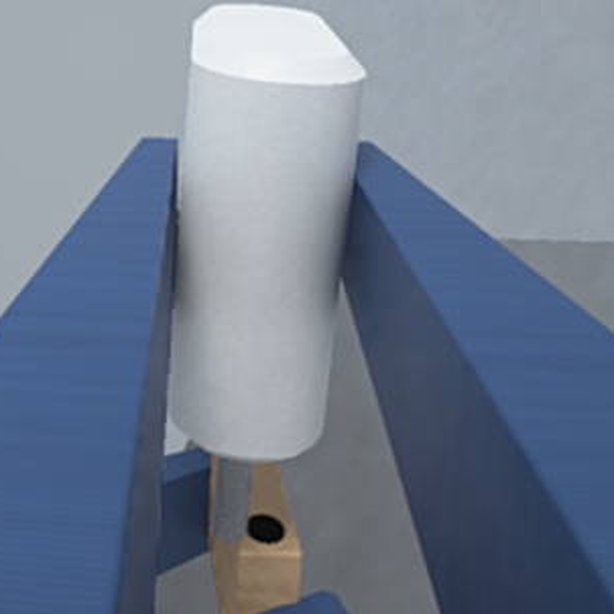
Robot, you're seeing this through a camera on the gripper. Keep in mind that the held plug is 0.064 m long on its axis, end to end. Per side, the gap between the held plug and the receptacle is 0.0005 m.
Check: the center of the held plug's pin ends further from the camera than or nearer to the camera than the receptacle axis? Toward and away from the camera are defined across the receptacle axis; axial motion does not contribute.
nearer

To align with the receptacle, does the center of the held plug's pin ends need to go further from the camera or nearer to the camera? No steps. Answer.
further

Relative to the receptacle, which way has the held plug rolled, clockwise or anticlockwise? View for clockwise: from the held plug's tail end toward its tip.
clockwise

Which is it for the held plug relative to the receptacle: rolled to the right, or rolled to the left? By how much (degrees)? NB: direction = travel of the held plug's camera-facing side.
left, 6.3°

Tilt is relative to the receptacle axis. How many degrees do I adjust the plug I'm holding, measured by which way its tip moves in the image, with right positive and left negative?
2.9°

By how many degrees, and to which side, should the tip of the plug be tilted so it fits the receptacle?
2.9° to the right

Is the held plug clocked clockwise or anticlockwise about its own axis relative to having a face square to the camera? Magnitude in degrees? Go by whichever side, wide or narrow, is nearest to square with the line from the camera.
anticlockwise, 5.3°

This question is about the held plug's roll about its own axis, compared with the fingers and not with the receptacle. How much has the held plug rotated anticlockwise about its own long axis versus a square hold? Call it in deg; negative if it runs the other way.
0.0
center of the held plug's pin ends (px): (226, 479)
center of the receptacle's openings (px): (252, 477)
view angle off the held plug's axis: 51.9°
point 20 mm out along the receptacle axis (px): (258, 349)
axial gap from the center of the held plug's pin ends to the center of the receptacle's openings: 1.4 mm
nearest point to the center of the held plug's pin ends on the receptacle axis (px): (253, 468)
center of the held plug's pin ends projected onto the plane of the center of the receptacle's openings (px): (226, 488)
